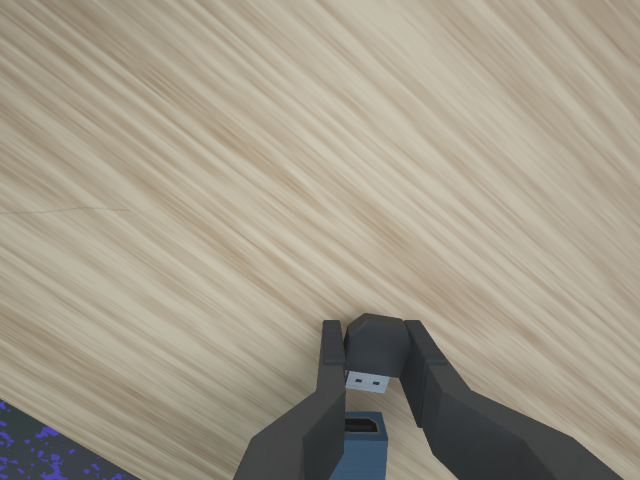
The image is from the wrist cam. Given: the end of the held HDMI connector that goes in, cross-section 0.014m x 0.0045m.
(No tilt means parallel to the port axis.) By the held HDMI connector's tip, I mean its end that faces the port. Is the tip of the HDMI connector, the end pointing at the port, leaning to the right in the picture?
No
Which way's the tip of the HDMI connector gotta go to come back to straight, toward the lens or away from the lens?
Toward
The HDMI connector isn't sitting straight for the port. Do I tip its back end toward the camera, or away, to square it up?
Away
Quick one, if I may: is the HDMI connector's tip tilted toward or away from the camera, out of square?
Away
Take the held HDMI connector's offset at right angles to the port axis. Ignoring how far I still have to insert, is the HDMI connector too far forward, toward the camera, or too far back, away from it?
It's too far back.
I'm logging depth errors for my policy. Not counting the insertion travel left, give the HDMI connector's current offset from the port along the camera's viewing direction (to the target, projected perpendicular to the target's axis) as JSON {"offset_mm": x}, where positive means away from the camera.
{"offset_mm": 4.6}
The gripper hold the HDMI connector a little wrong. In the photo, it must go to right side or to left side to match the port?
Left side
